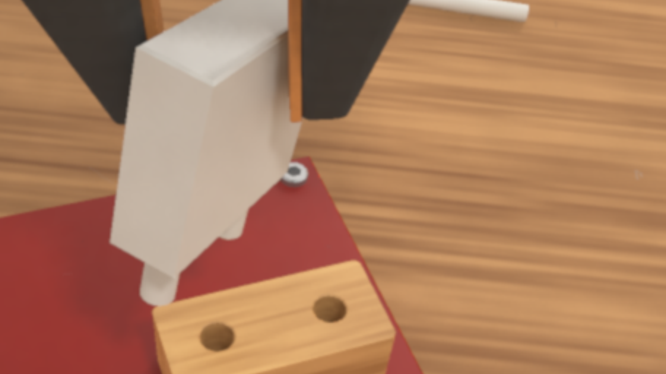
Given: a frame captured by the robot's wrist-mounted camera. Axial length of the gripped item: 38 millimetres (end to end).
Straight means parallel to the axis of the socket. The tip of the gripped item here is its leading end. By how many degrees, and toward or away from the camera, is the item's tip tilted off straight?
8 degrees, toward the camera.
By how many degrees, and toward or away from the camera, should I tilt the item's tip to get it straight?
8 degrees, away from the camera.
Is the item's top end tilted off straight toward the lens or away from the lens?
Away from the lens, 8 degrees.
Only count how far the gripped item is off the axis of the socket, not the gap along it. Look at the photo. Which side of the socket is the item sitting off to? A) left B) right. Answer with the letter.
A
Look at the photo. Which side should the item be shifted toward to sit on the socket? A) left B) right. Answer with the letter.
B
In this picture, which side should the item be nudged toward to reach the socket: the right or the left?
It should be nudged toward the right.
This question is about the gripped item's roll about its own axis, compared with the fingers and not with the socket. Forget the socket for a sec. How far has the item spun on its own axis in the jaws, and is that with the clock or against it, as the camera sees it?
30 degrees with the clock
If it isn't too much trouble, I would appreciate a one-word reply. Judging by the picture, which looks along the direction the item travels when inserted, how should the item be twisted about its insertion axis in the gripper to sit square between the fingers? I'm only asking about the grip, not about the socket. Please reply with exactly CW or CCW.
CCW
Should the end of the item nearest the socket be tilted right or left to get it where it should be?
right
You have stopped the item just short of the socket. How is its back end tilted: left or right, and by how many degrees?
Right, 11°
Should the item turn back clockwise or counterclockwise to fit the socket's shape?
clockwise
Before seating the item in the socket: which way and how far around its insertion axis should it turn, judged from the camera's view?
clockwise 42°
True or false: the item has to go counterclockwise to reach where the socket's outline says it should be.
False.
